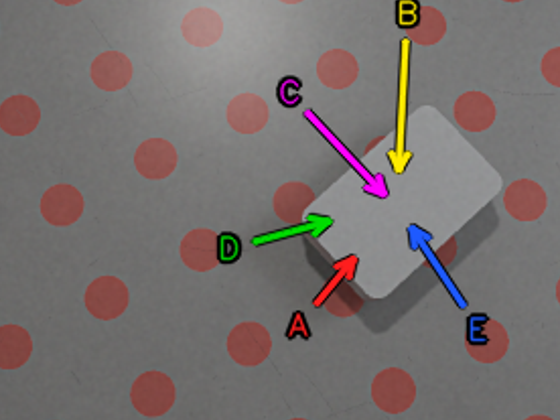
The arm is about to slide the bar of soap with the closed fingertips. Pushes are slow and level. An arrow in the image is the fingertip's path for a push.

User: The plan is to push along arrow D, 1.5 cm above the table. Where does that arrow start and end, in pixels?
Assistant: From (255, 241) to (328, 221)

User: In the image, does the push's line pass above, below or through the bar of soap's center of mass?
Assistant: Through it

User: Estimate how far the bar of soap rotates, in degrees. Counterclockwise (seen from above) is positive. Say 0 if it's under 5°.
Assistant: 0
